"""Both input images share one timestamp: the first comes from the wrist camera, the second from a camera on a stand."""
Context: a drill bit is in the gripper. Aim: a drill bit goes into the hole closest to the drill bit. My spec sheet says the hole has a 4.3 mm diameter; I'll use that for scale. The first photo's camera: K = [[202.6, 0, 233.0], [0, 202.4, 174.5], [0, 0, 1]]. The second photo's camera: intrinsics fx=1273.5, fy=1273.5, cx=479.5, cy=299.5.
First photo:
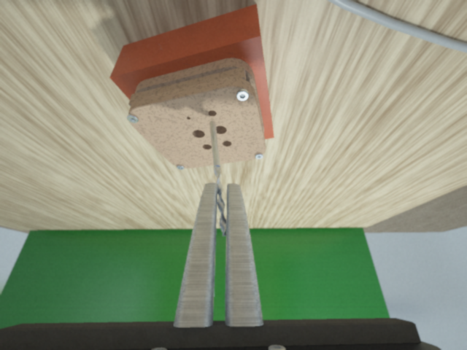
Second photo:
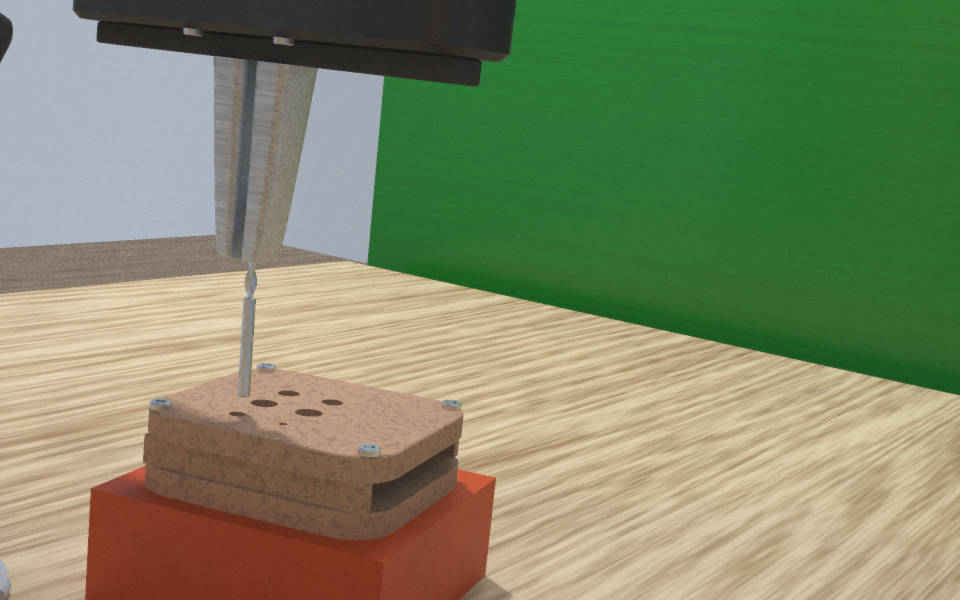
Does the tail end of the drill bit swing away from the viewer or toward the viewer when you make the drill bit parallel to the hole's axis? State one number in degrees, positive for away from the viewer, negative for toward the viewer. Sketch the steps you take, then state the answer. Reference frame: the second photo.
Leading end at (243, 396)
30 mm back along its center line: (250, 280)
If it were straight, that would be at (251, 282)
The difference has a component of 3.4 px away from the viewer
At about 0.69 px/mm, that's 3.4 / 0.69 = 4.9 mm
Its tail end leans asin(4.9 / 30) = 9° that way, so its leading end points toward the viewer
So: -9

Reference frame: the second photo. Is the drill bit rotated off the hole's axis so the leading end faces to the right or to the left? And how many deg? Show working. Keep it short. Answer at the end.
Leading end at (243, 396)
30 mm back along its center line: (250, 280)
If it were straight, that would be at (251, 282)
The difference has a component of 1.1 px to the left
At about 3.96 px/mm, that's 1.1 / 3.96 = 0.3 mm
Its tail end leans asin(0.3 / 30) = 1° that way, so its leading end points to the right
So: 1° right

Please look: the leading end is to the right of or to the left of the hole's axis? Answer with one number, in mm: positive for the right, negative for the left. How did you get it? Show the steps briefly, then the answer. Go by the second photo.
Leading end at (243, 396), hole at (237, 414)
Gap along the axis ≈ 4.3 mm
Pushed straight in, it lands at (242, 412)
Its miss has a component of 4.9 px to the right
Scale that way ≈ 3.93 px/mm
Offset = 4.9 / 3.93 = 1.2 mm
So: +1.2

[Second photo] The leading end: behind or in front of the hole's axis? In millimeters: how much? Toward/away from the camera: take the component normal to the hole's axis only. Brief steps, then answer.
The second photo: leading end at (243, 396), hole at (237, 414)
The first photo: leading end at (212, 122), hole at (212, 113)
Let g be the gap along the axis, d the offset away from the second photo's camera, and s the offset to the right in the second photo
s ≈ 1.3 mm
In the second photo it looks 4.5 mm out along the axis: 0.96 g + 0.28 d = 4.5
In the first photo it looks 0.3 mm across the axis (right is positive): 0.8 d - 0.61 s = 0.3
Solving: g = 4.3 mm, d = 1.4 mm
So: 1.4 mm behind
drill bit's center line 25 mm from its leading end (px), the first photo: (217, 165)
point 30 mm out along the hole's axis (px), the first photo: (209, 162)
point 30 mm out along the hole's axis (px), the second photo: (245, 300)
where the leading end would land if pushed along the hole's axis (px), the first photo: (212, 115)
